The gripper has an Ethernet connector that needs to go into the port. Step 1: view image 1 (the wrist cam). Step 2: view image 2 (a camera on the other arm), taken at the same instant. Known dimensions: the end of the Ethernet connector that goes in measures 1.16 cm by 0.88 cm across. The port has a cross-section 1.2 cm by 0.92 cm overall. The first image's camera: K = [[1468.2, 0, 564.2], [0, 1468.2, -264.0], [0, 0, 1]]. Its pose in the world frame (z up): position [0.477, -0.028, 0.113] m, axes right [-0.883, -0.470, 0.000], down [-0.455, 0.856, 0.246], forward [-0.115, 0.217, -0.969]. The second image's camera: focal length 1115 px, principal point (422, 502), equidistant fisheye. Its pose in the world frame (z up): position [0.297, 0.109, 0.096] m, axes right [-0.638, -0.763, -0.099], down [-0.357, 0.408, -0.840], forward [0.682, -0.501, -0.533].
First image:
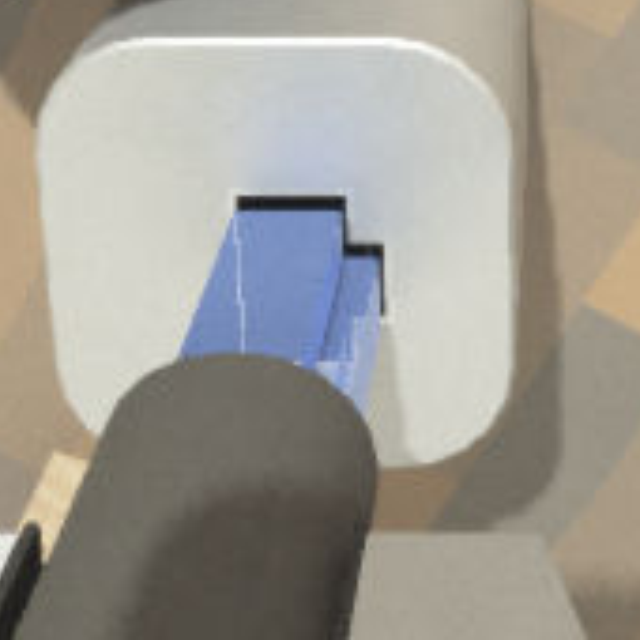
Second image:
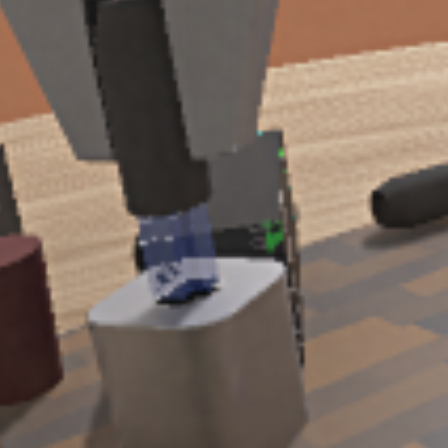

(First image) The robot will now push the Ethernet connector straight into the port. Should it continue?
Yes. It's lined up and straight, so guide it straight in.
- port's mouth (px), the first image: (295, 279)
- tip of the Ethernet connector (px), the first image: (292, 291)
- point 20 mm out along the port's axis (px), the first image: (224, 518)
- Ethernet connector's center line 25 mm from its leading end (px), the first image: (196, 620)
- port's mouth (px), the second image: (187, 292)
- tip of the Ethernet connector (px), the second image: (186, 285)
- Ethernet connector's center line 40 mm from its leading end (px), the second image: (144, 62)
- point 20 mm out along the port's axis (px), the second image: (166, 183)
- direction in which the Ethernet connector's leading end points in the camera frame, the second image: [0.10, 0.84, 0.53]
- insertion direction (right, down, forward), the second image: [0.10, 0.84, 0.53]
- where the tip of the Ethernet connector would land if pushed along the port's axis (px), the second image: (187, 292)
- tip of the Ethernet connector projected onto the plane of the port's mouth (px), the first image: (296, 279)
